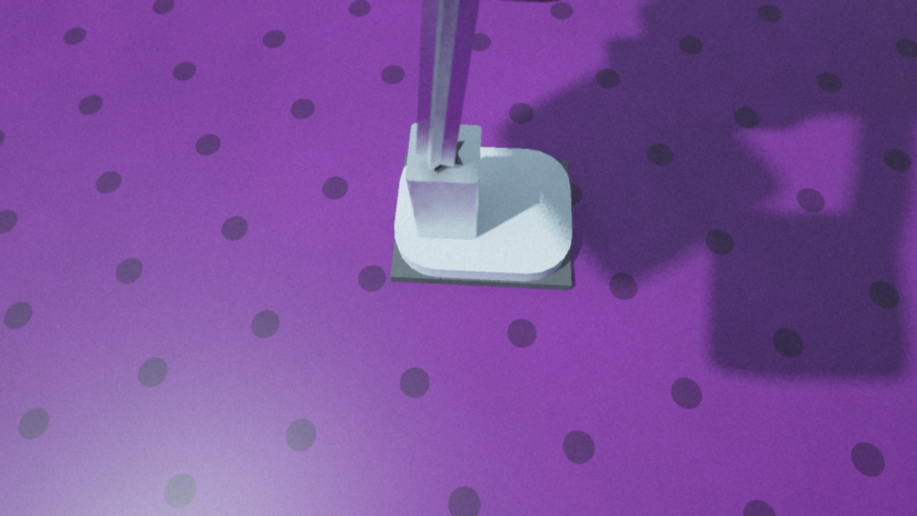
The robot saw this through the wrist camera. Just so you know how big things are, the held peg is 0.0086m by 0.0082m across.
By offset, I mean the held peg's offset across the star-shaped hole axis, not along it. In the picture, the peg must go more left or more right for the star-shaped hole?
More right

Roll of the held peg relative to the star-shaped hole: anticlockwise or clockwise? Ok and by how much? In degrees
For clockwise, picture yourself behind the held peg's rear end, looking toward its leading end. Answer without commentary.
2.1° anticlockwise

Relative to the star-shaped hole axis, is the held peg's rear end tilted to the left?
No

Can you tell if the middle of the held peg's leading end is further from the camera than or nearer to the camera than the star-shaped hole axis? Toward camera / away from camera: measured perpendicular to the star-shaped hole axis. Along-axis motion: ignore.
Nearer

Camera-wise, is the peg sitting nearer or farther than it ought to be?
nearer

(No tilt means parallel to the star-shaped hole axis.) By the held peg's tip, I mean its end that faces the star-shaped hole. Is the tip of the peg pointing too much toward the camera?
Yes

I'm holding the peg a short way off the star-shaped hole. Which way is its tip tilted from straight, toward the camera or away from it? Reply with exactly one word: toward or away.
toward

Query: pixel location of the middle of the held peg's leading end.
(436, 155)

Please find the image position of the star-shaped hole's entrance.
(444, 152)

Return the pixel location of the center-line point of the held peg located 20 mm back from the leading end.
(444, 84)

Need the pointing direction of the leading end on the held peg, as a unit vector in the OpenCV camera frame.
[-0.10, 0.43, 0.90]

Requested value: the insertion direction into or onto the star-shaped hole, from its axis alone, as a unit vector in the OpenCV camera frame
[0.02, 0.40, 0.92]

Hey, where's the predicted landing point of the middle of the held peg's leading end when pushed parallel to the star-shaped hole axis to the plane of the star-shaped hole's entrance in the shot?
(437, 160)

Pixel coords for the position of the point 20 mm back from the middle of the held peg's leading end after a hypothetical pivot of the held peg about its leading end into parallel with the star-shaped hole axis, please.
(430, 87)
